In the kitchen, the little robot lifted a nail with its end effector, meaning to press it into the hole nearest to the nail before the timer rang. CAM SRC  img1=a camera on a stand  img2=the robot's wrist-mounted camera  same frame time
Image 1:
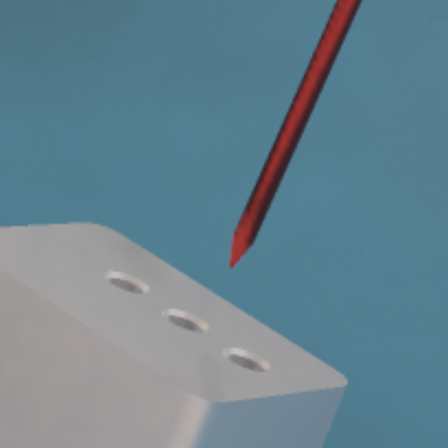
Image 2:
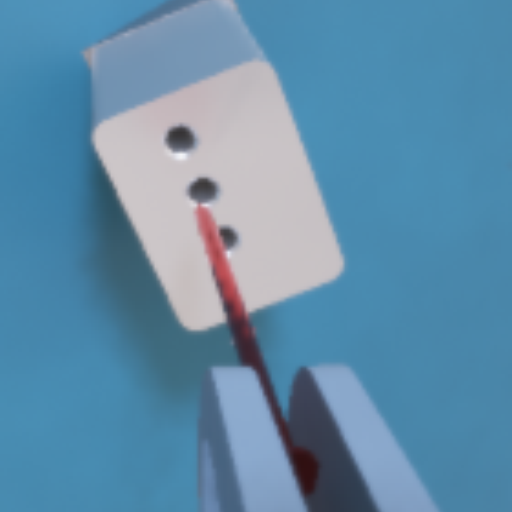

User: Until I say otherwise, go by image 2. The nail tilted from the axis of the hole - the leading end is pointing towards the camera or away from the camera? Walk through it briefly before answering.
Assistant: If it were straight, the nail would be seen about 28° from end-on
It's seen about 23° from end-on
Its tail end leans 28 - 23 = 5° towards the camera, so its leading end points away from the camera
=> away
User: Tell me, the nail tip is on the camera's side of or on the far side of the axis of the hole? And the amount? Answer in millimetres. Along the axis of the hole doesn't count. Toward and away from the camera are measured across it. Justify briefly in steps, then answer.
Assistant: Image 2: leading end at (199, 203), hole at (202, 192)
Image 1: leading end at (230, 267), hole at (185, 320)
Let g be the gap along the axis, d the offset away from image 2's camera, and s the offset to the right in image 2
s ≈ -1.1 mm
In image 2 it looks 1.6 mm out along the axis: 0.46 g + 0.89 d + 0.01 s = 1.6
In image 1 it looks 8.2 mm out along the axis: 0.95 g + 0.21 d - 0.25 s = 8.2
Solving: g = 9.0 mm, d = -2.8 mm
=> 2.8 mm to the camera's side
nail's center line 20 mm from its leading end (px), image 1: (291, 130)
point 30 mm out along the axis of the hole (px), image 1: (267, 107)
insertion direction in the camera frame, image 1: [-0.33, 0.91, 0.26]
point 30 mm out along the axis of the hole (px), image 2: (227, 285)
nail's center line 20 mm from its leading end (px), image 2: (217, 255)
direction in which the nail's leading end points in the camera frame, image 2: [0.00, -0.38, 0.93]
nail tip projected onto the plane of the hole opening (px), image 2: (193, 179)
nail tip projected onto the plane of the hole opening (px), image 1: (206, 331)
